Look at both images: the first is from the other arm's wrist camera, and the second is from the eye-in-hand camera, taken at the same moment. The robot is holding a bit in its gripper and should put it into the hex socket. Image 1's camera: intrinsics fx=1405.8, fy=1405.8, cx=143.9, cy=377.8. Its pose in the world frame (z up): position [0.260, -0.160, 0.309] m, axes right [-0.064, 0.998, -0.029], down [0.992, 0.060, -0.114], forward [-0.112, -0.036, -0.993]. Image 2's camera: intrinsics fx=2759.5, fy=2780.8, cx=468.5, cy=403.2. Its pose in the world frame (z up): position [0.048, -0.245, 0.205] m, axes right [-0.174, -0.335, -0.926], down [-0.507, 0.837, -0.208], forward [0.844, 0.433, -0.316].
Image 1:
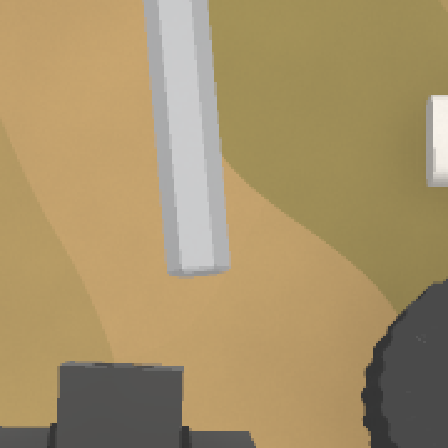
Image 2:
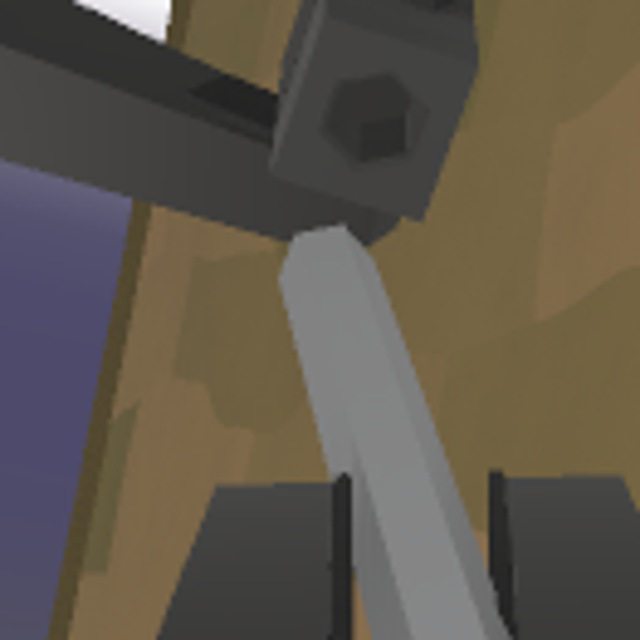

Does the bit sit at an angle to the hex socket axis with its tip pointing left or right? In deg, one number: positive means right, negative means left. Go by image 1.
7

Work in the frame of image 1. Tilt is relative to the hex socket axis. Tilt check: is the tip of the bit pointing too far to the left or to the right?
right

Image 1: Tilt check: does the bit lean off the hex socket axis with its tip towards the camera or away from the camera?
towards

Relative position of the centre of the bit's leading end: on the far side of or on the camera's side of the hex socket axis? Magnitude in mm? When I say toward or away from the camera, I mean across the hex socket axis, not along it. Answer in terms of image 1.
1.3 mm to the camera's side

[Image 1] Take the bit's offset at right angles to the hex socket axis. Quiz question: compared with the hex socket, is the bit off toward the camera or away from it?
Toward it
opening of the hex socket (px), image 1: (123, 365)
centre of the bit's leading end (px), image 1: (199, 273)
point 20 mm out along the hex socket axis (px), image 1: (131, 190)
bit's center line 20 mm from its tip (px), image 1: (184, 99)
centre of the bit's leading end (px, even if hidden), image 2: (325, 267)
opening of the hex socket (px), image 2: (374, 121)
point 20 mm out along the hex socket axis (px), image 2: (373, 224)
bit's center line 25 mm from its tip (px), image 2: (362, 385)
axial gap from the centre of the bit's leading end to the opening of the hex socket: 10.8 mm
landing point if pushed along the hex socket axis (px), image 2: (328, 210)
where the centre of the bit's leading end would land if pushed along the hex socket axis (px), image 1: (195, 369)
